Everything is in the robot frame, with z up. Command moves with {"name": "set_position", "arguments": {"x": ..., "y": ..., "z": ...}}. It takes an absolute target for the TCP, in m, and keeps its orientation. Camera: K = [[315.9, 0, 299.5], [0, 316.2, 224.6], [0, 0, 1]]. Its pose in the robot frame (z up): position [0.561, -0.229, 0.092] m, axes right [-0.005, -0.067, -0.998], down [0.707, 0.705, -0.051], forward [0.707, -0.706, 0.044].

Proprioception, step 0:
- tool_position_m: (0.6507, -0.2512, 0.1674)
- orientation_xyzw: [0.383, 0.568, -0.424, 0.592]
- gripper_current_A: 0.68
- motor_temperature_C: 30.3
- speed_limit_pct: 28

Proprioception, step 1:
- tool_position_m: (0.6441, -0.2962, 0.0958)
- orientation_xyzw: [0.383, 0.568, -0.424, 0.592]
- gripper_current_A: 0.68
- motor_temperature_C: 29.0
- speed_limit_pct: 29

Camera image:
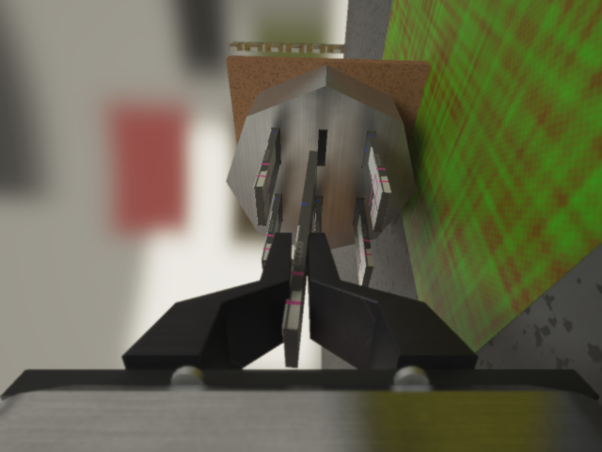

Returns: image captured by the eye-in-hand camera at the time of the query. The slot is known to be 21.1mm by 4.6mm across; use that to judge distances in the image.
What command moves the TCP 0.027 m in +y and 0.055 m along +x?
{"name": "set_position", "arguments": {"x": 0.6991, "y": -0.2692, "z": 0.0958}}
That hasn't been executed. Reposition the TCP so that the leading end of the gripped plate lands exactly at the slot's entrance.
{"name": "set_position", "arguments": {"x": 0.6471, "y": -0.3205, "z": 0.0919}}
